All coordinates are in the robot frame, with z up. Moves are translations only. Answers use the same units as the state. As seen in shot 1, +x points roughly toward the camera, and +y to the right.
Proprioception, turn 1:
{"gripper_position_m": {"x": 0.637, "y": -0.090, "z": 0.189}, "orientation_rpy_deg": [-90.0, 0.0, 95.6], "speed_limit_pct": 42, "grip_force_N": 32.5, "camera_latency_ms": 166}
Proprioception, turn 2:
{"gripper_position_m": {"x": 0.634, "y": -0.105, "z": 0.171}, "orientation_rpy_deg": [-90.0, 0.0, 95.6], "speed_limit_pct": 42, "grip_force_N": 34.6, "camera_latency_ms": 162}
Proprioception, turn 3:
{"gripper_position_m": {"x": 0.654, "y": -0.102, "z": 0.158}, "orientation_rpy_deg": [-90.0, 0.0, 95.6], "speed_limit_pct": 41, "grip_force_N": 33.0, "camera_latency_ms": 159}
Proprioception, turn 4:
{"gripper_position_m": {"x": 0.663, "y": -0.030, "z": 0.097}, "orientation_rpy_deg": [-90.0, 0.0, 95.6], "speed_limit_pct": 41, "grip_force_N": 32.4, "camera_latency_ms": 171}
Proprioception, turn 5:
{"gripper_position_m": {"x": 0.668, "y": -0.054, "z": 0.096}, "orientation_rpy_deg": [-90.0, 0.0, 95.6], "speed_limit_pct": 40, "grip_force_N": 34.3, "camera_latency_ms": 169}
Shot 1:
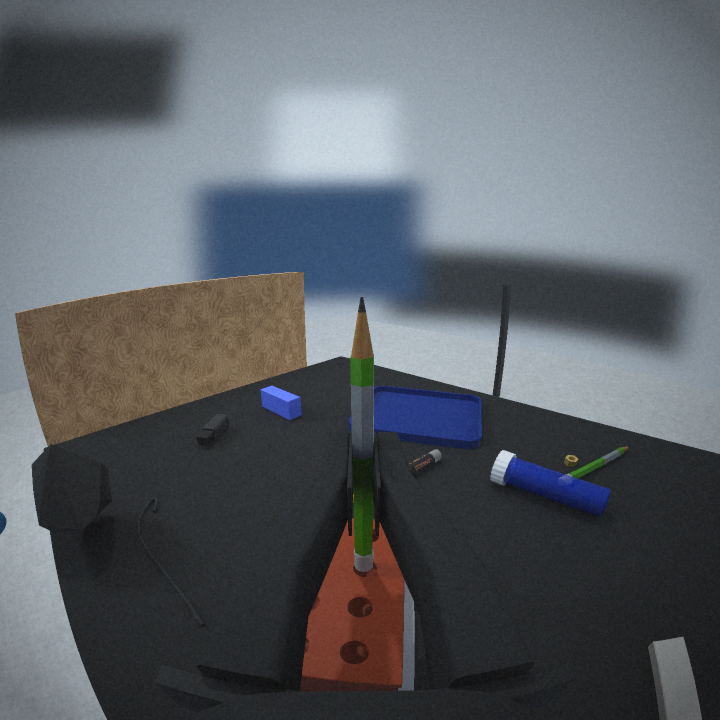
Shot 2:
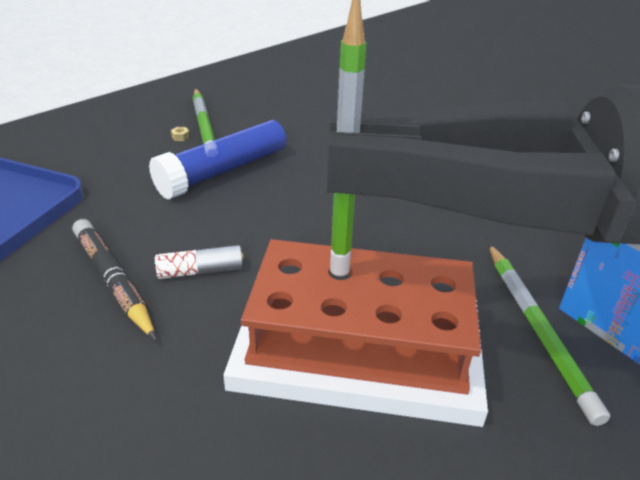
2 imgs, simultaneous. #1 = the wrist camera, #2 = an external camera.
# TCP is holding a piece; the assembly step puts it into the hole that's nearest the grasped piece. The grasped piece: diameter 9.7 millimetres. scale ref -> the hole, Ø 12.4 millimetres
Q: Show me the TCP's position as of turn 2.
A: {"x": 0.634, "y": -0.105, "z": 0.171}

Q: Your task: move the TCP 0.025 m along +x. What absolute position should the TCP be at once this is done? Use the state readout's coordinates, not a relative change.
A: {"x": 0.693, "y": -0.054, "z": 0.096}
